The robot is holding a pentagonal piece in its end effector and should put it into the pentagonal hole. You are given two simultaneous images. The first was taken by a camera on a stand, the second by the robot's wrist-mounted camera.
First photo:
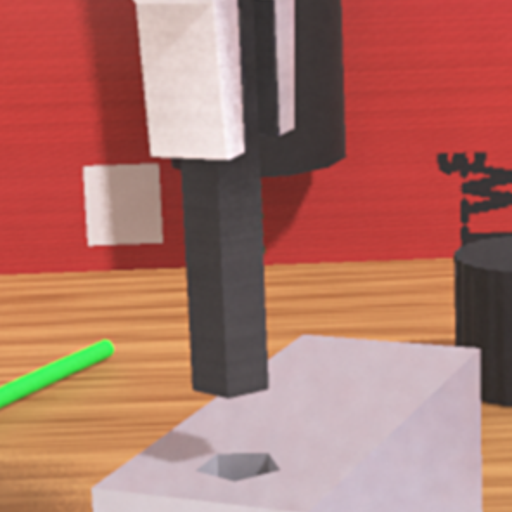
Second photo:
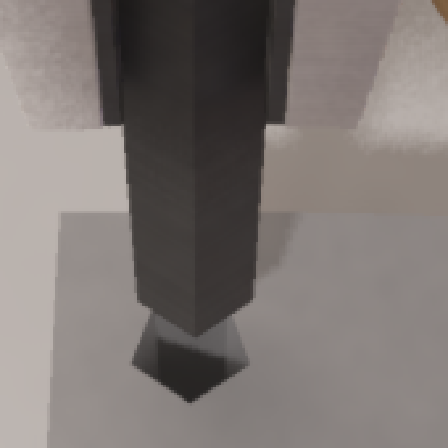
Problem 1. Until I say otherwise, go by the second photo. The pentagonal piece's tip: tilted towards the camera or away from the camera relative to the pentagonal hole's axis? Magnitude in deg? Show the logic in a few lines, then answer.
If it were straight, the pentagonal piece would be seen about 29° from end-on
It's seen about 29° from end-on
Its top leans 29 - 29 = 0°
Answer: 0°
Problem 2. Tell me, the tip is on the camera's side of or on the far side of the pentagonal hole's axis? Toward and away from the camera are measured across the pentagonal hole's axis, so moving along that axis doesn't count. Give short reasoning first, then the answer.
The second photo: tip at (195, 285), pentagonal hole at (190, 346)
The first photo: tip at (231, 387), pentagonal hole at (239, 465)
Let g be the gap along the axis, d the offset away from the second photo's camera, and s the offset to the right in the second photo
s ≈ 0.5 mm
In the second photo it looks 5.4 mm out along the axis: 0.44 g + 0.9 d = 5.4
In the first photo it looks 10.3 mm out along the axis: 0.94 g + 0.14 d + 0.31 s = 10.3
Solving: g = 10.7 mm, d = 0.8 mm
Answer: far side
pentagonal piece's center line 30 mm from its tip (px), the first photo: (221, 164)
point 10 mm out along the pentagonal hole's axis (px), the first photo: (236, 393)
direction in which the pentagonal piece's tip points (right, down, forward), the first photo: [0.04, 0.98, 0.21]
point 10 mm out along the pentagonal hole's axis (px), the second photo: (189, 297)
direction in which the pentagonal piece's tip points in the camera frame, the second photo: [0.00, 0.31, 0.95]
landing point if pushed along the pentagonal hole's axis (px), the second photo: (195, 339)
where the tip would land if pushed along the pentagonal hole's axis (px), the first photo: (235, 463)
